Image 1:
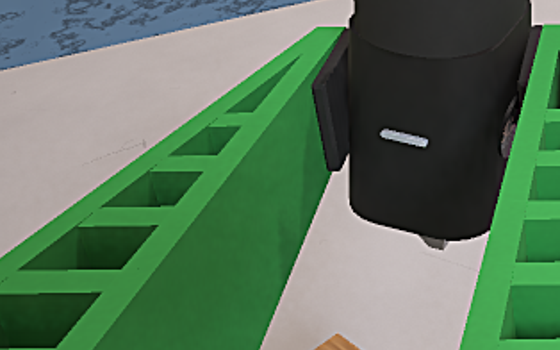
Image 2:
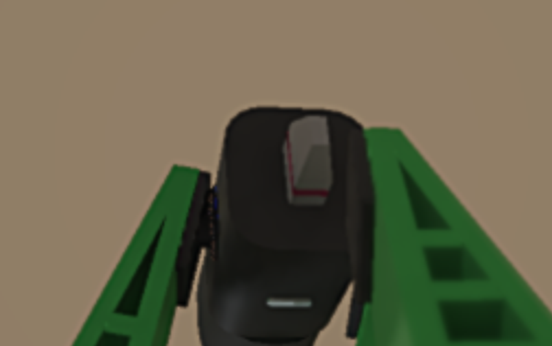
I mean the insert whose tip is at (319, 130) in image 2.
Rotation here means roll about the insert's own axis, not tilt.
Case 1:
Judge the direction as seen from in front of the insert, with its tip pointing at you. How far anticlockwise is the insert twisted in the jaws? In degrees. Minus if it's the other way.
14
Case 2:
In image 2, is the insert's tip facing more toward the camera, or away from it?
Toward
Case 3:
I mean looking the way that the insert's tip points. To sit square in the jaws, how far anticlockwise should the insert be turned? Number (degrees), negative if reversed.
14
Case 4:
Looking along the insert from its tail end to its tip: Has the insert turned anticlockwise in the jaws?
No
